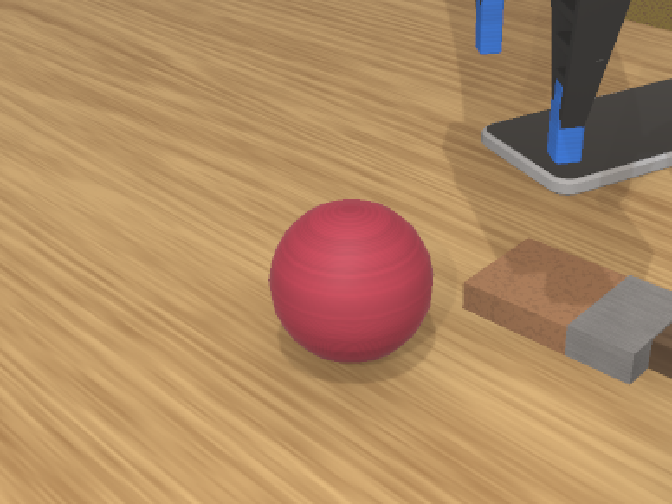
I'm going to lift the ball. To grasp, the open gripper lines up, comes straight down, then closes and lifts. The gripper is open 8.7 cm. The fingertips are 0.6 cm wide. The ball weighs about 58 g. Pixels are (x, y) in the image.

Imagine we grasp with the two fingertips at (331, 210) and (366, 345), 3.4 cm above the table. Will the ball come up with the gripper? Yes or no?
Yes
